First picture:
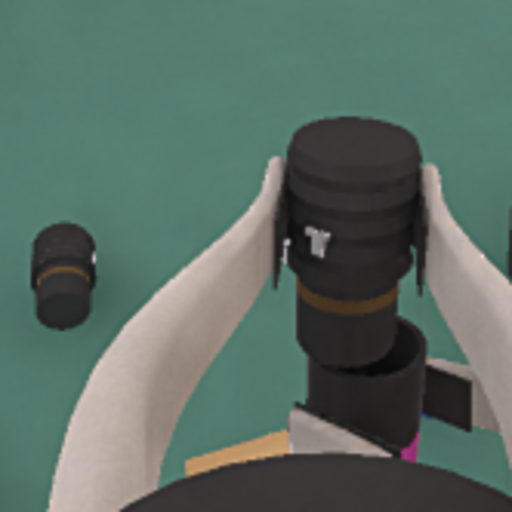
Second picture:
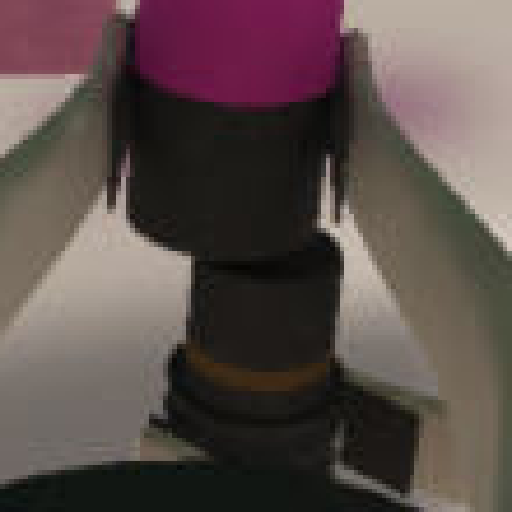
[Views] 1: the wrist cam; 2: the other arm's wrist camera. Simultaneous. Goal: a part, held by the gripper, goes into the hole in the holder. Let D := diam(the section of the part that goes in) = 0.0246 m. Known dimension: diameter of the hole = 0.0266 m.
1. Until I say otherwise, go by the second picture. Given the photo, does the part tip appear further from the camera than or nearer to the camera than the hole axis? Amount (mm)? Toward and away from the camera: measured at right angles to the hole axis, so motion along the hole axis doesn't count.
Further, 1.5 mm
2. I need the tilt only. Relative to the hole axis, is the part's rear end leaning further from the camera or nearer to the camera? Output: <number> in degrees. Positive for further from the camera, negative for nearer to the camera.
0
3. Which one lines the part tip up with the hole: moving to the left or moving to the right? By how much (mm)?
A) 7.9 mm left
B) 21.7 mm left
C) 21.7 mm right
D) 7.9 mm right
A
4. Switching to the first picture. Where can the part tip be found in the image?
(345, 337)
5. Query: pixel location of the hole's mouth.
(368, 343)
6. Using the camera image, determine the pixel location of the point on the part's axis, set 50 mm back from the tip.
(354, 153)
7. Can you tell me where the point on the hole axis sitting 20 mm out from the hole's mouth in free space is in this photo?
(372, 277)
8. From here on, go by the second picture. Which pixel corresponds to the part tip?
(270, 246)
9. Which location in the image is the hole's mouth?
(222, 214)
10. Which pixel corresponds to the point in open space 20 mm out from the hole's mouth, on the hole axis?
(213, 324)
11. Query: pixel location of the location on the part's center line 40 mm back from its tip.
(248, 455)
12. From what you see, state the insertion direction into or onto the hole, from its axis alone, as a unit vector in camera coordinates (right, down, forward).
[0.10, -0.94, -0.32]
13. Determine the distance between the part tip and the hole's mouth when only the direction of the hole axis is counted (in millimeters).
5.7 mm
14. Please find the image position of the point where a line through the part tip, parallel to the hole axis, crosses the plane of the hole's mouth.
(273, 214)
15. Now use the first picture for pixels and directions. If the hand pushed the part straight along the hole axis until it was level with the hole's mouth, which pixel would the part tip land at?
(344, 356)
